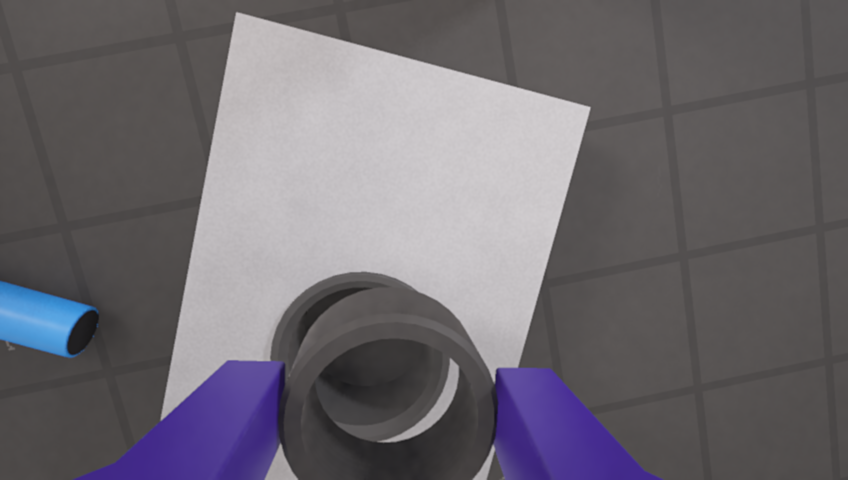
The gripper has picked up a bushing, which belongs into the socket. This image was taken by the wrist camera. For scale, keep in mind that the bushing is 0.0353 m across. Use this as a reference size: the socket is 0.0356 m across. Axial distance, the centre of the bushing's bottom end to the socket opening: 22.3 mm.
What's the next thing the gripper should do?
Tilt the bushing's back end 2 degrees left, pivoting on its leading end. Move the bushing 6.0 mm left and 6.7 mm farther from the camera. Then push it straight in.

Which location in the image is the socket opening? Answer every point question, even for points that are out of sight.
x=361, y=361

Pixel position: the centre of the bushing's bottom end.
x=387, y=375

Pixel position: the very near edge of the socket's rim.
x=368, y=289

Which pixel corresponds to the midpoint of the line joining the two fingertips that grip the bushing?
x=390, y=401

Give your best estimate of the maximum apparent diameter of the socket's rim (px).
148

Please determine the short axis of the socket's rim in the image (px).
139

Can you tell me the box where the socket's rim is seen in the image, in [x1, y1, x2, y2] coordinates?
[286, 289, 433, 429]

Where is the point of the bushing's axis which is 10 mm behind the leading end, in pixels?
x=389, y=399

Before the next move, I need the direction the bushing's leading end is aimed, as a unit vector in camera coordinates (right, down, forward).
[-0.10, -0.14, 0.98]

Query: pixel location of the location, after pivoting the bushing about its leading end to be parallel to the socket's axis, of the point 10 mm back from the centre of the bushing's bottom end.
x=387, y=399

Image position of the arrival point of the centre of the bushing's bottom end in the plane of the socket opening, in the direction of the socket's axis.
x=388, y=336

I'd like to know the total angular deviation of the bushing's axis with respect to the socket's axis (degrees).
2
